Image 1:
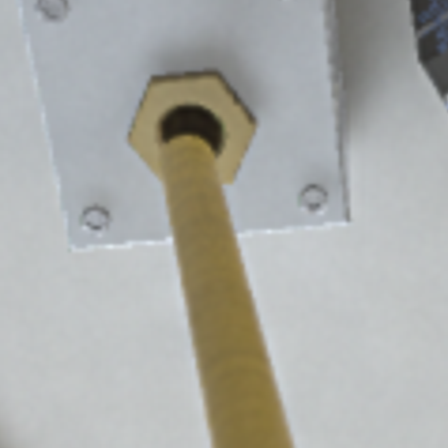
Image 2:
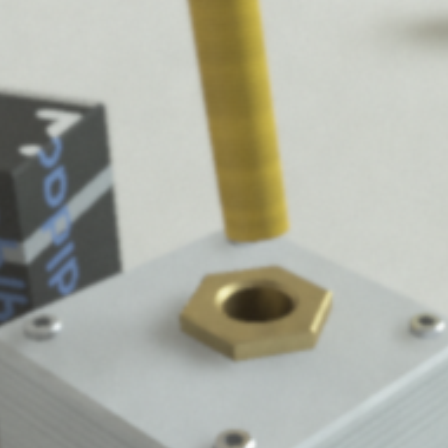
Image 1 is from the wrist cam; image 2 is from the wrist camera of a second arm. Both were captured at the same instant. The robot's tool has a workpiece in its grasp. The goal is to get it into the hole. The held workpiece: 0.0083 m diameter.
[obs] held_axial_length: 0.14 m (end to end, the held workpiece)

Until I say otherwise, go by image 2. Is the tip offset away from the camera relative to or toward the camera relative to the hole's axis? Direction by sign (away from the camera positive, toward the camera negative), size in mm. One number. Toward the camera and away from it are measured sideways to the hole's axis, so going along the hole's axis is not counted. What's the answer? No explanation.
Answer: +0.5
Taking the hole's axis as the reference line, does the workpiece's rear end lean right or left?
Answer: Left
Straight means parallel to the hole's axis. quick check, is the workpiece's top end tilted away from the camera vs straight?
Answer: yes
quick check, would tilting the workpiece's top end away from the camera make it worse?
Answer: yes
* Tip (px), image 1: (187, 162)
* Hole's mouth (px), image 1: (191, 134)
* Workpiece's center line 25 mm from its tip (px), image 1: (202, 229)
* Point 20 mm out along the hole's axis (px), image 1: (179, 184)
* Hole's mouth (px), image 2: (257, 300)
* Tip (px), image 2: (257, 230)
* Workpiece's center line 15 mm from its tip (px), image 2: (240, 115)
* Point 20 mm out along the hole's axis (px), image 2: (253, 162)
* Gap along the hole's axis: 10.3 mm
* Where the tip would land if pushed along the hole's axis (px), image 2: (259, 298)
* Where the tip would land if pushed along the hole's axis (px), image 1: (192, 137)
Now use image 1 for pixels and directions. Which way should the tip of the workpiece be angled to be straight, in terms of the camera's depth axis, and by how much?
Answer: Toward the camera, 3°
